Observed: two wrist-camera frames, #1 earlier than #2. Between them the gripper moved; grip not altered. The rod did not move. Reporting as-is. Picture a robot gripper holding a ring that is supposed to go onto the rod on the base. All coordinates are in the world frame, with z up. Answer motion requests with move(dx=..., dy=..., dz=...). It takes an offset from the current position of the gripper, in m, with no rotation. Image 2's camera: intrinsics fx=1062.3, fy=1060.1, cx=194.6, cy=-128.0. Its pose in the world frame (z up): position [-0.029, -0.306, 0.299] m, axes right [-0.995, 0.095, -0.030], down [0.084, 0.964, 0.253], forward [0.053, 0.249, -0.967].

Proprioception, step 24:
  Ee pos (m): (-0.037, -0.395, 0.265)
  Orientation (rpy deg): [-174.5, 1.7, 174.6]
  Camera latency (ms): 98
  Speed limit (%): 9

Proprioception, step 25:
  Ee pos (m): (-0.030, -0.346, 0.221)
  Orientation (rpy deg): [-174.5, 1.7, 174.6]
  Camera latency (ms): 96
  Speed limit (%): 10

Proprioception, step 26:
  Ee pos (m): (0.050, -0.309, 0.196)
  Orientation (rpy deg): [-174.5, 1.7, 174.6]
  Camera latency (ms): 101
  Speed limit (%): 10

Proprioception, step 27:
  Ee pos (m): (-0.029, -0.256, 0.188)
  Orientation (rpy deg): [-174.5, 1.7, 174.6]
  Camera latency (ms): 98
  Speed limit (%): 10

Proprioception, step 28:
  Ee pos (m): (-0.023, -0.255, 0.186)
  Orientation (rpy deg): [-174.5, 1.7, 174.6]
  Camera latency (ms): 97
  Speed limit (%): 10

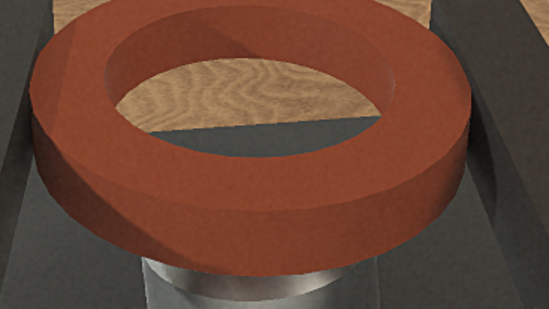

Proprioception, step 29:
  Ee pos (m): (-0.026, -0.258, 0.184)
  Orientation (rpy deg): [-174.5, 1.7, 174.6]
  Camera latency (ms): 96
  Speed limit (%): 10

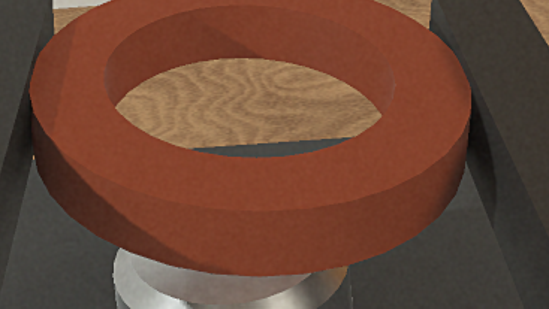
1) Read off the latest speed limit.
10%
